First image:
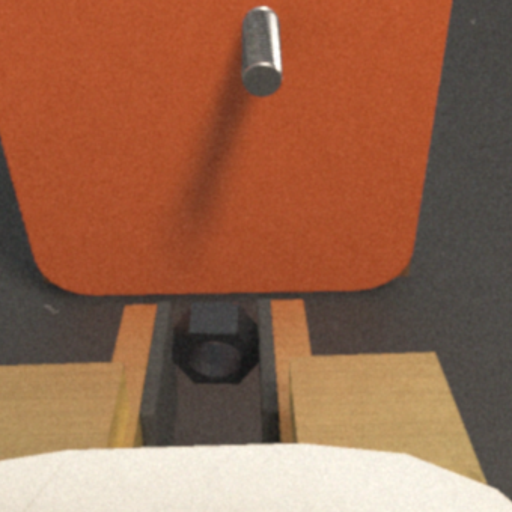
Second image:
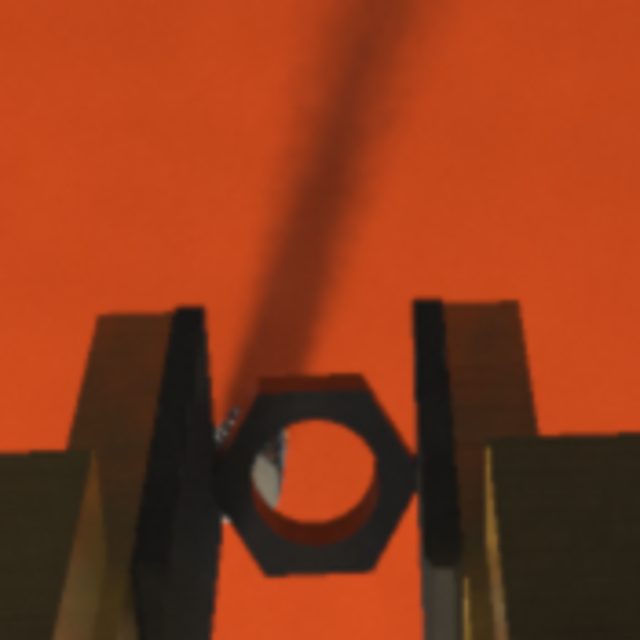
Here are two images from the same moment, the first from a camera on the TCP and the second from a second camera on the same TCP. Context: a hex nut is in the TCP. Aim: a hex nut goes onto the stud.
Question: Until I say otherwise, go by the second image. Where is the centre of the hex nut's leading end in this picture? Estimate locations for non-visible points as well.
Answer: [313, 462]
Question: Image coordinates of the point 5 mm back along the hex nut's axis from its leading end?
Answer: [315, 483]
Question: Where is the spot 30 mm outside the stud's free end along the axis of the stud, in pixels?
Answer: [216, 605]
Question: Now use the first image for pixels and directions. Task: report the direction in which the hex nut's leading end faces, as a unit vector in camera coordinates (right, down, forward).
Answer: [0.05, -0.73, 0.68]
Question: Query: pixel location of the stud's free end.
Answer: [262, 80]
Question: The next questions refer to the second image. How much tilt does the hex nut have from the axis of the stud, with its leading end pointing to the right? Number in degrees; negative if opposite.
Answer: -2
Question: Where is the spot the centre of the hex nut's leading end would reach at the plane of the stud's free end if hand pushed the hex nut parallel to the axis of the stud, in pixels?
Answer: [319, 344]
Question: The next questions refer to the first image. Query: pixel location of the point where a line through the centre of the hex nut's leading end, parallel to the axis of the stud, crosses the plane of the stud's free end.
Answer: [223, 139]
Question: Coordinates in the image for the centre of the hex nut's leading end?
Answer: [217, 327]
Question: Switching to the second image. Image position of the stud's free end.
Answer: [240, 486]
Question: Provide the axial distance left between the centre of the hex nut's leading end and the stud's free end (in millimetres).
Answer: 38.6
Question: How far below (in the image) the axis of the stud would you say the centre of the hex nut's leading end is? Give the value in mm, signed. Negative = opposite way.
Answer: -10.4
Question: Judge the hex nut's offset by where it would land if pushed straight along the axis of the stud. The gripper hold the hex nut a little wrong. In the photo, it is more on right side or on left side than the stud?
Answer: Right side
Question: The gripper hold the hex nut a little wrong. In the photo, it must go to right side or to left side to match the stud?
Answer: Left side
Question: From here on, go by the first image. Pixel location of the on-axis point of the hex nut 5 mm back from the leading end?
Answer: [214, 358]
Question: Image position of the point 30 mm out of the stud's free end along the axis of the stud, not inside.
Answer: [265, 217]
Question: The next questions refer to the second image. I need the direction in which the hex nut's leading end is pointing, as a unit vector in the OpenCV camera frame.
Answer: [-0.04, -0.14, 0.99]
